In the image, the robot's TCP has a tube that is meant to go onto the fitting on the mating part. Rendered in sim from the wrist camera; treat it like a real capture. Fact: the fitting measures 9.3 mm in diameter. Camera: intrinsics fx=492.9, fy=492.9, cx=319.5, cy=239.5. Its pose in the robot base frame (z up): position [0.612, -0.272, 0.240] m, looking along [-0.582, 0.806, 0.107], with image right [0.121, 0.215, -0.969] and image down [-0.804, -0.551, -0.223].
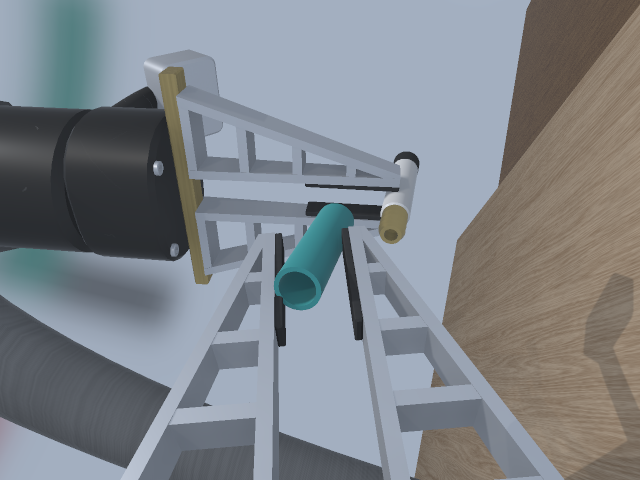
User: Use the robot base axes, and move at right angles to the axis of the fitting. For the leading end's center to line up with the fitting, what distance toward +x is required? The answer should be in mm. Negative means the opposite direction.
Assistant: -2
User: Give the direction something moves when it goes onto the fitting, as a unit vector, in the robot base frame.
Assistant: [0.00, 1.00, -0.02]
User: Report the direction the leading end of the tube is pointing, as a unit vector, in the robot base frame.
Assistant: [-0.17, 0.98, -0.04]
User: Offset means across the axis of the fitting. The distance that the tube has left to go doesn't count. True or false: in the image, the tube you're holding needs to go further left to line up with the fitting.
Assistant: False
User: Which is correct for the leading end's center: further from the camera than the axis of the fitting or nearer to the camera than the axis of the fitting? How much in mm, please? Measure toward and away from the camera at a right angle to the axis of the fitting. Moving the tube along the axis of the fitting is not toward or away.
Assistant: 1 mm nearer
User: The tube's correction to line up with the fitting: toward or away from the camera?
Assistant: Away
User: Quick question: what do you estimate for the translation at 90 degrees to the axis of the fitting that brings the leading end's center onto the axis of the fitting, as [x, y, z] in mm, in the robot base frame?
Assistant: [-2.4, -0.4, -18.6]
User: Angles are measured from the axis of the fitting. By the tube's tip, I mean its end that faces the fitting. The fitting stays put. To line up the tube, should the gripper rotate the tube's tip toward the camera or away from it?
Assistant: Rotate the tip 10° toward the camera.
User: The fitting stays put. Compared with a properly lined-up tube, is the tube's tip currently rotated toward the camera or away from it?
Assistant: The tip is rotated 10° away from the camera.
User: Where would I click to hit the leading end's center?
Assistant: (336, 220)
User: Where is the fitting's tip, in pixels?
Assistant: (390, 235)
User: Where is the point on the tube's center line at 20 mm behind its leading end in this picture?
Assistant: (322, 245)
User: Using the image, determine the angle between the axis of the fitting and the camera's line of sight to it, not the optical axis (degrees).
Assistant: 33
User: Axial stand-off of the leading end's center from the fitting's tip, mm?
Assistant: 3 mm
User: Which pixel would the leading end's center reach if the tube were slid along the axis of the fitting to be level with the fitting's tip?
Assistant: (337, 216)
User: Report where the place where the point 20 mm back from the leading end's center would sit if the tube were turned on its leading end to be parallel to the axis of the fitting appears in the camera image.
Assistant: (322, 254)
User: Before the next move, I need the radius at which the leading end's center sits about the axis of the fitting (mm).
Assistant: 19
